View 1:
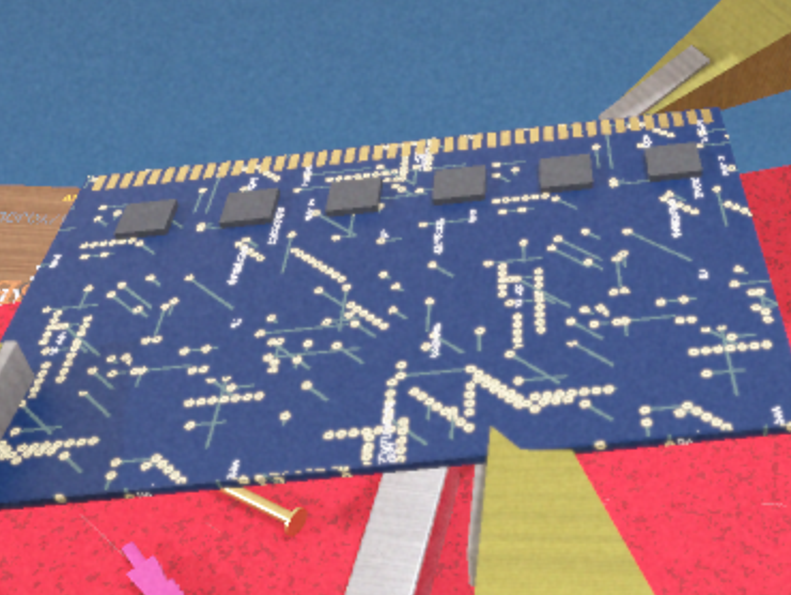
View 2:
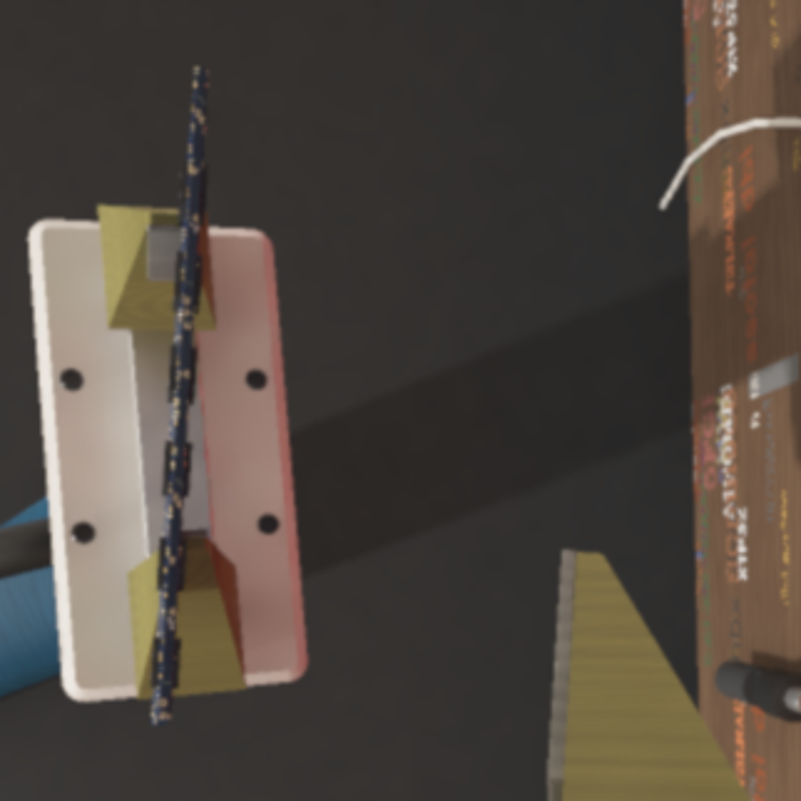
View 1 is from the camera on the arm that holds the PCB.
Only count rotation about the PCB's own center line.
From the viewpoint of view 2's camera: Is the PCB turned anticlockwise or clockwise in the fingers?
Clockwise

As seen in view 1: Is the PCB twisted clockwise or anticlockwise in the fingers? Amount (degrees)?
7° anticlockwise

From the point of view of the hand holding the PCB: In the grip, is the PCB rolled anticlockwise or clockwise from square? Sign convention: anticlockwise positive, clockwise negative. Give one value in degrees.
7

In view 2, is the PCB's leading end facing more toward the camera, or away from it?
Toward
